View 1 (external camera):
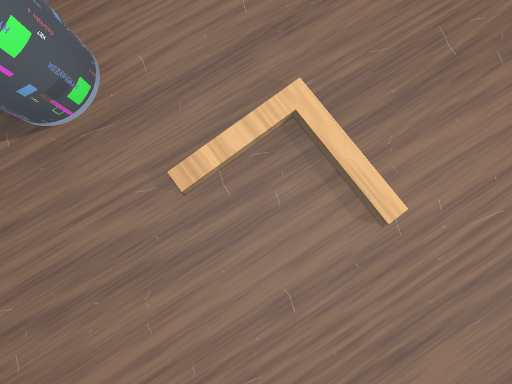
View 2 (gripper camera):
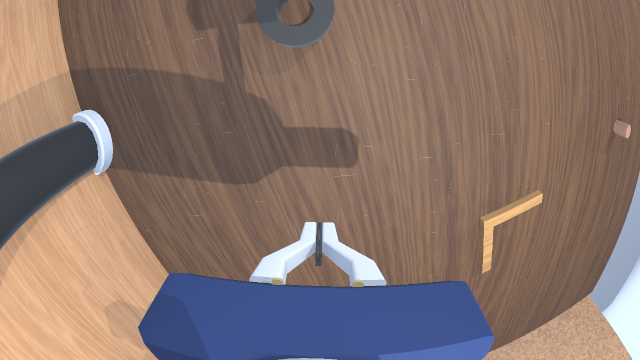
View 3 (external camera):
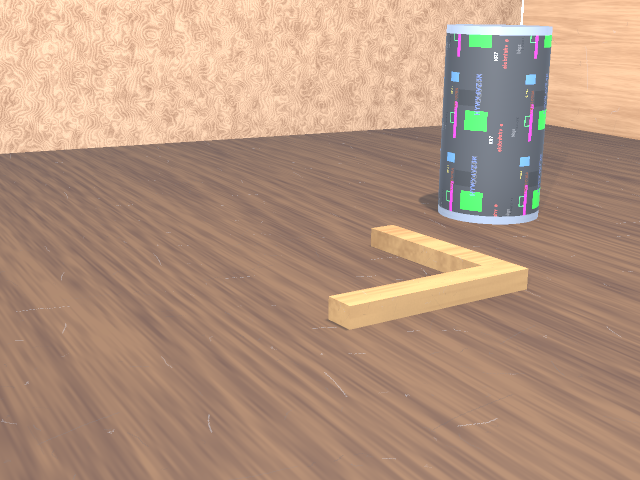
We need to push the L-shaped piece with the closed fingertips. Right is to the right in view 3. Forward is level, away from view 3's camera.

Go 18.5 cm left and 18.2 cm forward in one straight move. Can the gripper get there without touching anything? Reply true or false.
false
